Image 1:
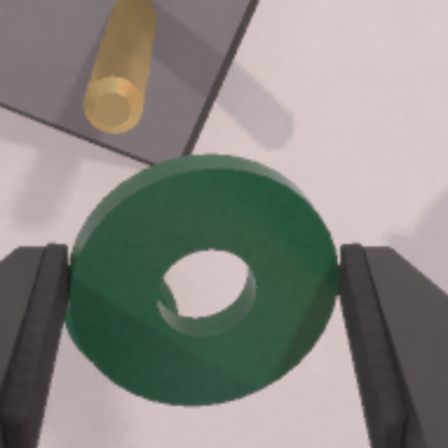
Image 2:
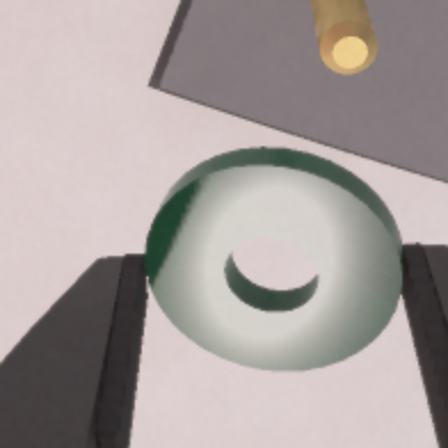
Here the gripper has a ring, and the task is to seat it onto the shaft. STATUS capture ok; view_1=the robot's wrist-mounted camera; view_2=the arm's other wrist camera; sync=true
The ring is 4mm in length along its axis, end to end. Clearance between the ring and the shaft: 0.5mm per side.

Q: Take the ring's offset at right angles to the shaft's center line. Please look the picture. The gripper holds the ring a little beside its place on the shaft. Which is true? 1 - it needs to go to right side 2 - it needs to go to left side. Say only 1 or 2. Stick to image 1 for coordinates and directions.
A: 2
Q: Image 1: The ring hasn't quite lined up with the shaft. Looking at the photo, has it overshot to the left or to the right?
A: It has overshot to the right.
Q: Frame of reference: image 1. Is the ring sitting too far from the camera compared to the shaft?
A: No
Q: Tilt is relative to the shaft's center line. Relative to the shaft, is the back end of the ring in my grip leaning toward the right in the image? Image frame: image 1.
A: Yes
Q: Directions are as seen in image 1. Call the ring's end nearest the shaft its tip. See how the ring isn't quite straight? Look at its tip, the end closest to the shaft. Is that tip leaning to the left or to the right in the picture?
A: Left
